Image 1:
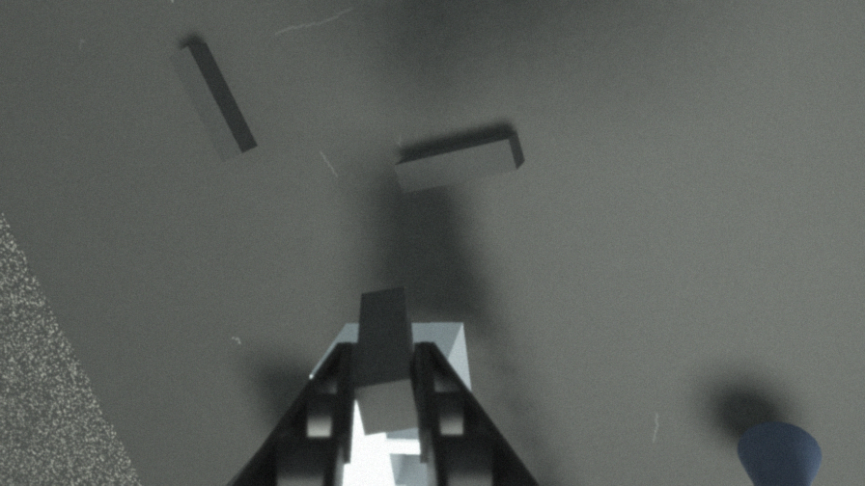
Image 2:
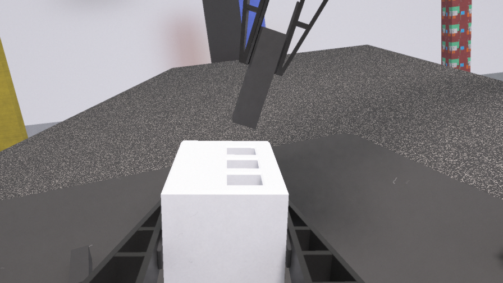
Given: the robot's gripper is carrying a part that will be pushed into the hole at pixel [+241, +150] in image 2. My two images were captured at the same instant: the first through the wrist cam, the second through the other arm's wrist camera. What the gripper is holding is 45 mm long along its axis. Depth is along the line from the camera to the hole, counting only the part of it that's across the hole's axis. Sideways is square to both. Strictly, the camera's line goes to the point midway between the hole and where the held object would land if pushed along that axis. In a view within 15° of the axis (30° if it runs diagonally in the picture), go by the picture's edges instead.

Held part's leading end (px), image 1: [386, 309]
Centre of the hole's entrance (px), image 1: [401, 423]
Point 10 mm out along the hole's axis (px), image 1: [391, 446]
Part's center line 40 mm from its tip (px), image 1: [386, 393]
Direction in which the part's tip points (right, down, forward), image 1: [-0.06, -0.34, 0.94]
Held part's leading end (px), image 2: [243, 123]
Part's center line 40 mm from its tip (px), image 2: [269, 41]
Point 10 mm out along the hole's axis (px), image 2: [241, 125]
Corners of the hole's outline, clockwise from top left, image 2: [226, 146], [254, 146], [256, 154], [226, 154]
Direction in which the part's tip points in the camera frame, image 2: [-0.31, 0.92, 0.23]
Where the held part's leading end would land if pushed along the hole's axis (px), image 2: [243, 128]
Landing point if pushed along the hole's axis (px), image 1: [389, 304]

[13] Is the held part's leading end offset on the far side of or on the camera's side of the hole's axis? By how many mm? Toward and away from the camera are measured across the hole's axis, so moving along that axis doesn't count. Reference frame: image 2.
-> Far side, 36.9 mm

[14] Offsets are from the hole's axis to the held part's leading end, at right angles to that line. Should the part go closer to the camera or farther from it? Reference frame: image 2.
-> Closer

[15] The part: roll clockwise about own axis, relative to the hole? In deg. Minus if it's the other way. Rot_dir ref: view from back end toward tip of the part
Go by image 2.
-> -1.6

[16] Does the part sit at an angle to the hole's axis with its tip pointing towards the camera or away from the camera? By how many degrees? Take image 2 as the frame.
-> Towards, 0.6°

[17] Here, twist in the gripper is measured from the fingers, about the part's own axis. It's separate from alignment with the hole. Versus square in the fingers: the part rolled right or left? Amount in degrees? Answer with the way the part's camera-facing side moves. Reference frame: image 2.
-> Right, 10.4°

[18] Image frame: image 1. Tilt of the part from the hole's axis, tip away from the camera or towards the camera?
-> Away

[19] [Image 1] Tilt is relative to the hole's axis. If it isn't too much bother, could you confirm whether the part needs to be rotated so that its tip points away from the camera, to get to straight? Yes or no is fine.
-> No
